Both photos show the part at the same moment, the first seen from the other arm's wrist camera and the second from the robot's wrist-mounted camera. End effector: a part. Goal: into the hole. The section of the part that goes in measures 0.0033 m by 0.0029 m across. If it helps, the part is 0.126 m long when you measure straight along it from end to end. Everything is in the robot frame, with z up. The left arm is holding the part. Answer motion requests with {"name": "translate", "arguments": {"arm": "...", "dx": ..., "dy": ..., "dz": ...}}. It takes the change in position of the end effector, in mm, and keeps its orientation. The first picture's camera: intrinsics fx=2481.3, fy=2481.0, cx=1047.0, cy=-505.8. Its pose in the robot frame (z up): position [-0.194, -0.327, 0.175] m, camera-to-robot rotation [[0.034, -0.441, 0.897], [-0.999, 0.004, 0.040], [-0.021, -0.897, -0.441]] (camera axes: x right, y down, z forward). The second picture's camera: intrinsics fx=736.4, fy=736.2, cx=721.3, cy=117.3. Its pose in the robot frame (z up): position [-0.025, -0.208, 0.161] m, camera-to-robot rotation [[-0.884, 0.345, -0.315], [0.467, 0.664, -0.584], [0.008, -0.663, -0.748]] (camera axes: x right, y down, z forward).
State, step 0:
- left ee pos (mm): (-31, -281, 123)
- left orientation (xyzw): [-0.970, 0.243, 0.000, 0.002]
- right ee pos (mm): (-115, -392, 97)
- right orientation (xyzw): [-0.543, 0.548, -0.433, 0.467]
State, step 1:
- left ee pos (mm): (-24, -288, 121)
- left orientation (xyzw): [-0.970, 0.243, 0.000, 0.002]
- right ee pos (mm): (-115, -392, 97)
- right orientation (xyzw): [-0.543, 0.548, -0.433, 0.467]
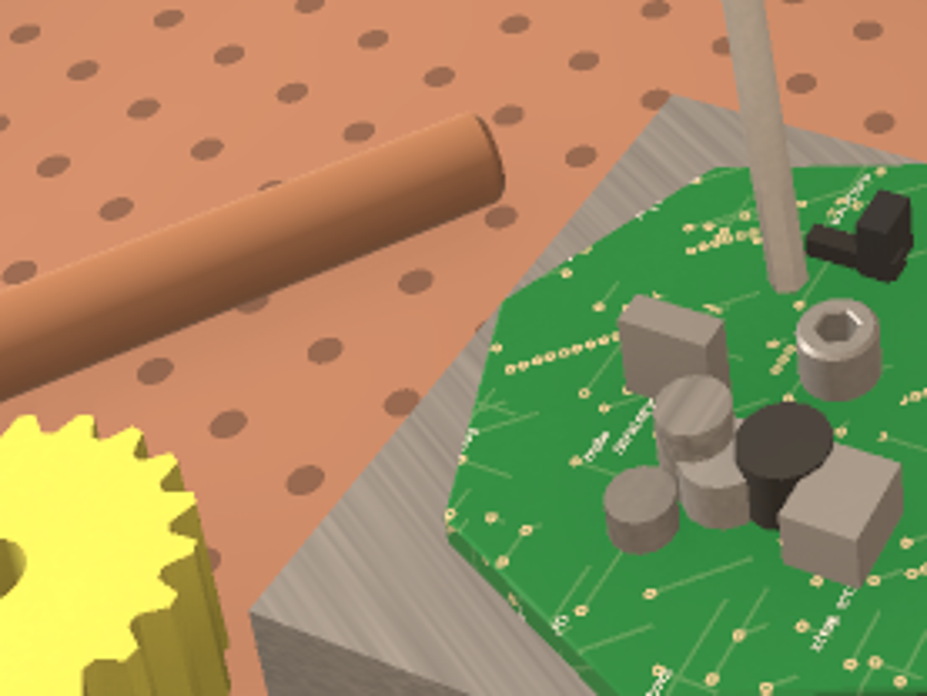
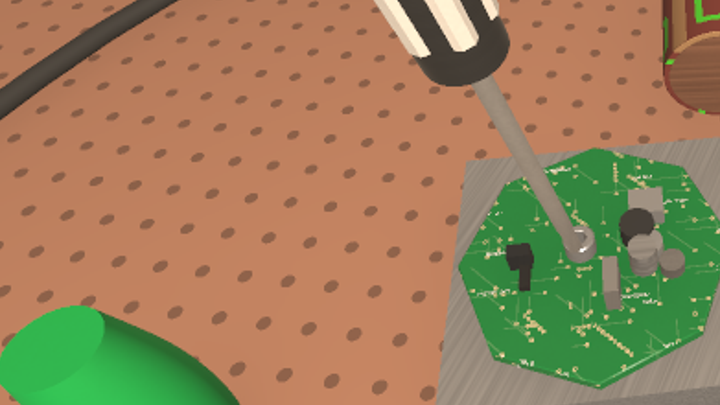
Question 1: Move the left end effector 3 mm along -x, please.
{"name": "translate", "arguments": {"arm": "left", "dx": -3, "dy": 0, "dz": 0}}

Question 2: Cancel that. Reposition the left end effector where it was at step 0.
{"name": "translate", "arguments": {"arm": "left", "dx": -7, "dy": 7, "dz": 2}}

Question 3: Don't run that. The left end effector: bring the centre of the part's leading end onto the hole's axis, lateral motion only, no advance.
{"name": "translate", "arguments": {"arm": "left", "dx": -2, "dy": -4, "dz": 0}}

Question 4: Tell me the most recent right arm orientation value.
[-0.543, 0.548, -0.433, 0.467]
